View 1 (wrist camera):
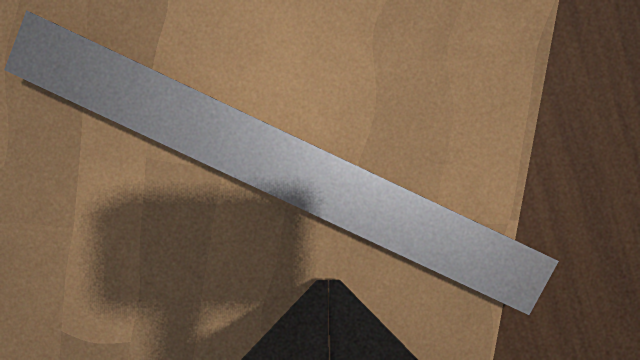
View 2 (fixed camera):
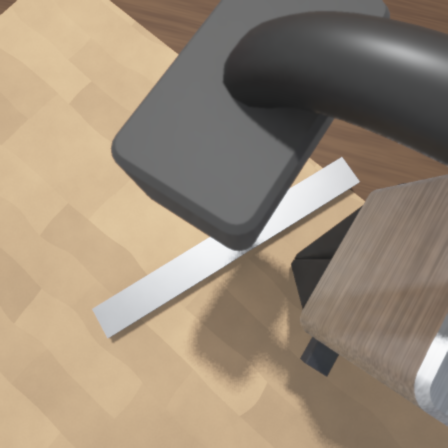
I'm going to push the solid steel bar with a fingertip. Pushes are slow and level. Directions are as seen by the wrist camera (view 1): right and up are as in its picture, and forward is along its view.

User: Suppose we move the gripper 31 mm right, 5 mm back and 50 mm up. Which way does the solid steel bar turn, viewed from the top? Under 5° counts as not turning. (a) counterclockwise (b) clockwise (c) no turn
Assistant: a

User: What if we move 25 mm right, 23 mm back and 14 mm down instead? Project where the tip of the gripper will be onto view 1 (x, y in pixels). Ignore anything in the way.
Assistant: (413, 357)

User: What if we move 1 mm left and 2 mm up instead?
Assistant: (324, 282)

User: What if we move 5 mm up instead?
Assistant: (328, 275)

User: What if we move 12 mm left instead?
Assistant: (295, 289)
